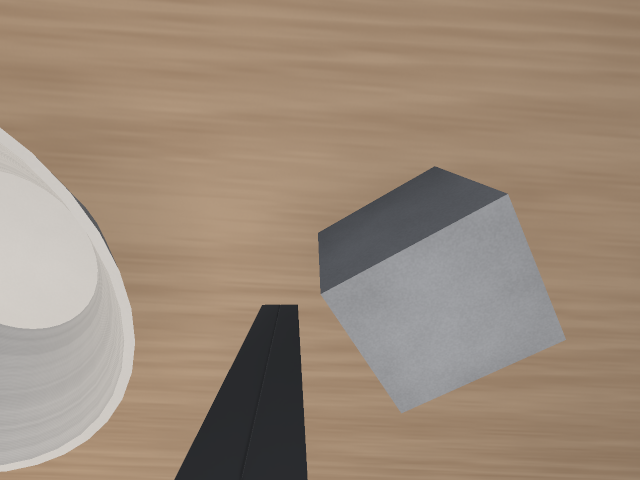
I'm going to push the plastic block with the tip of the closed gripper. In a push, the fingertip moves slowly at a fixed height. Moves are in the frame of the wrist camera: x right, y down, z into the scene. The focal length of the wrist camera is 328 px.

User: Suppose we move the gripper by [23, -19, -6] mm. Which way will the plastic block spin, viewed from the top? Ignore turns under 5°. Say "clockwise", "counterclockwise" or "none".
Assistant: clockwise

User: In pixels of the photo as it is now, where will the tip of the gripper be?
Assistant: [345, 260]

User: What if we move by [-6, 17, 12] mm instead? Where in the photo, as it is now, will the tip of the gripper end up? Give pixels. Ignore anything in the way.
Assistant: [268, 347]

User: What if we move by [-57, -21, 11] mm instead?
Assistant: [139, 253]

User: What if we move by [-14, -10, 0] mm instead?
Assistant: [241, 283]

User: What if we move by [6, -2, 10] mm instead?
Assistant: [298, 302]

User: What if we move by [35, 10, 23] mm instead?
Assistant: [370, 323]

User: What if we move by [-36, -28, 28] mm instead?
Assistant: [206, 234]
